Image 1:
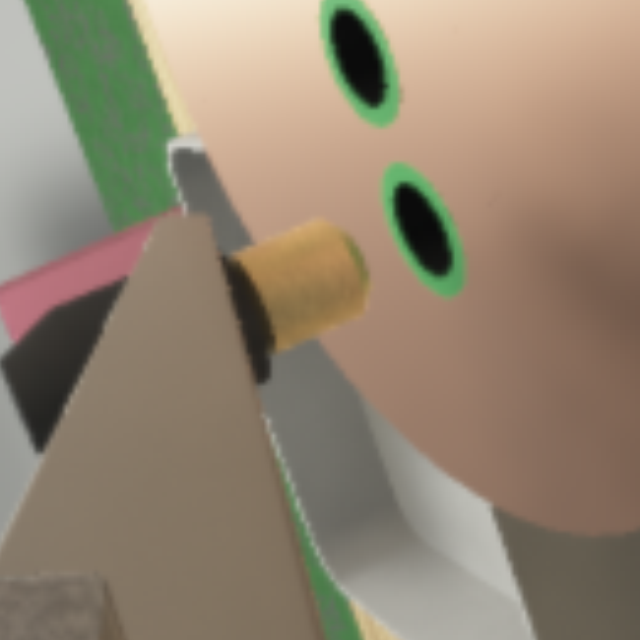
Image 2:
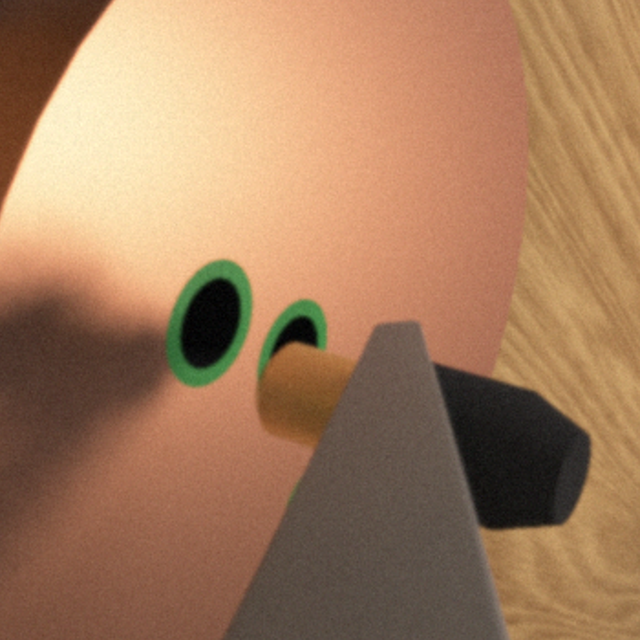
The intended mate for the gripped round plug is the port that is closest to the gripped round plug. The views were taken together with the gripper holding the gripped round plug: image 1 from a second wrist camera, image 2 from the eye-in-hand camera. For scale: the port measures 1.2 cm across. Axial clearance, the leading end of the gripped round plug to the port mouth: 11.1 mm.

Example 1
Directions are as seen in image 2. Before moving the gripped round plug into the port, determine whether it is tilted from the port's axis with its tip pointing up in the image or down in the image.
Down
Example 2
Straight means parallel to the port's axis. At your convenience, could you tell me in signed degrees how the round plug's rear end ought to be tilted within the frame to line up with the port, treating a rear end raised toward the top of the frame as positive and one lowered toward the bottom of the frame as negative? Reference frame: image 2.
-2°
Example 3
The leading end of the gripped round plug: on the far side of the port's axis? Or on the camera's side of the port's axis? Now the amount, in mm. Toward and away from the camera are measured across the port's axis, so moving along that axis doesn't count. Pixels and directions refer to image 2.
Far side, 1 mm
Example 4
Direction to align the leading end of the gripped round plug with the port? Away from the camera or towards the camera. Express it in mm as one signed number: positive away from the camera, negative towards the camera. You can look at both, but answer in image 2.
-1
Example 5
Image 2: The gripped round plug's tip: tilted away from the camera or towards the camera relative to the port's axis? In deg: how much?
Towards, 1°
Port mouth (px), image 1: [422, 230]
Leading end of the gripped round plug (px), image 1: [351, 262]
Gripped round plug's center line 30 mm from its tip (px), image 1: [97, 372]
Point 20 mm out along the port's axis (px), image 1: [269, 301]
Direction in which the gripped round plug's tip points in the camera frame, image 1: [0.90, -0.38, 0.20]
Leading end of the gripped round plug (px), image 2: [274, 385]
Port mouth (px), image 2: [211, 323]
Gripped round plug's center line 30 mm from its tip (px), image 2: [497, 455]
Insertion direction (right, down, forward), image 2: [-0.85, -0.29, 0.45]
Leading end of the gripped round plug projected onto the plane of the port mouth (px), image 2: [203, 360]
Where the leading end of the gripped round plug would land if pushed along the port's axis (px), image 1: [438, 221]
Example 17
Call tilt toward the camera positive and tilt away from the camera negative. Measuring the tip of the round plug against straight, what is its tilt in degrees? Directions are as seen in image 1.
+2°
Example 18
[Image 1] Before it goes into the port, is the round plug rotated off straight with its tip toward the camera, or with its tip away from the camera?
It's rotated with its tip toward the camera.
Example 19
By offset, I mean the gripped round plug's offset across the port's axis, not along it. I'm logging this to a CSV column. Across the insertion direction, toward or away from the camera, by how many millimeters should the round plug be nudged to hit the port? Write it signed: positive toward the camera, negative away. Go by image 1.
-5
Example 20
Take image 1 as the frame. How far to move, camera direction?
5 mm away from the camera.
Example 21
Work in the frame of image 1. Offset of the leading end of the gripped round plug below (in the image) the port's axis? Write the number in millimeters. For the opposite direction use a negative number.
0
